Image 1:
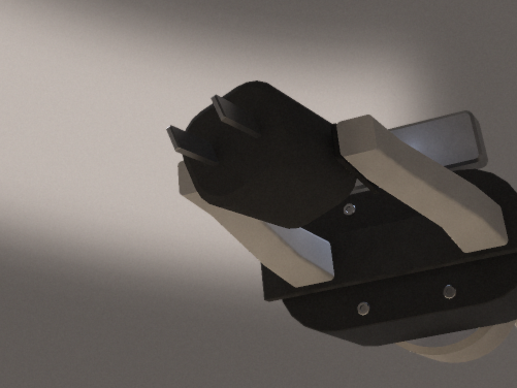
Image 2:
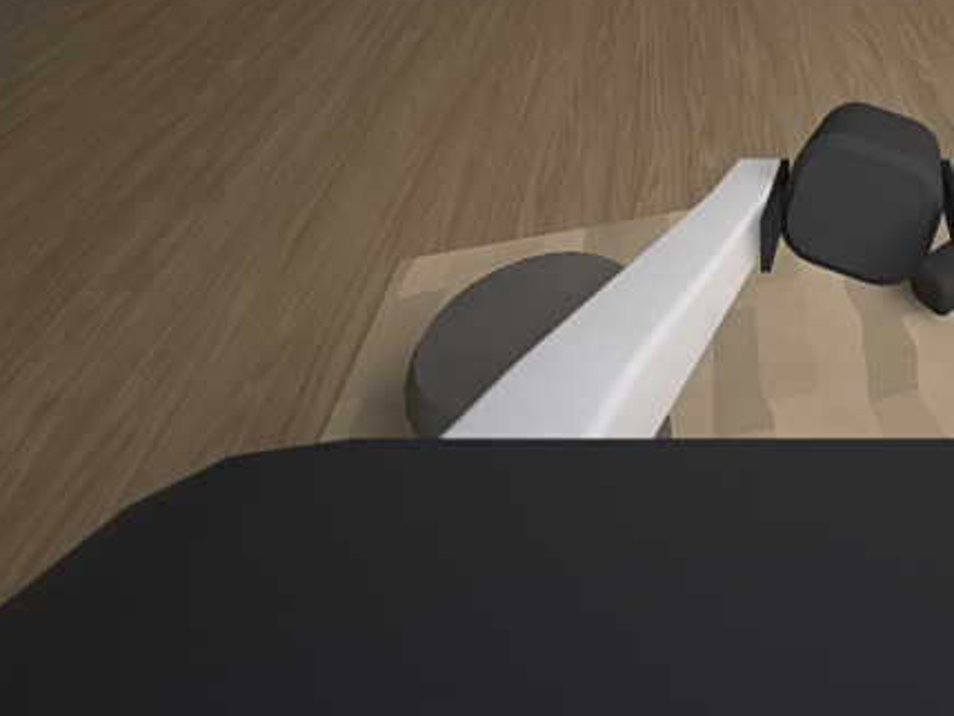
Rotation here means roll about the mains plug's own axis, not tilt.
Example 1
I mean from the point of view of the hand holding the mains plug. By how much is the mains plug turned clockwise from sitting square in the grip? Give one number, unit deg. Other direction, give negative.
+18
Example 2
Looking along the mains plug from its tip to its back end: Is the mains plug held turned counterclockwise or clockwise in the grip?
counterclockwise
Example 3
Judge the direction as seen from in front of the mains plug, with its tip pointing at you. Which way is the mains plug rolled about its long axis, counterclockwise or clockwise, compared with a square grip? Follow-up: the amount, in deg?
18° counterclockwise
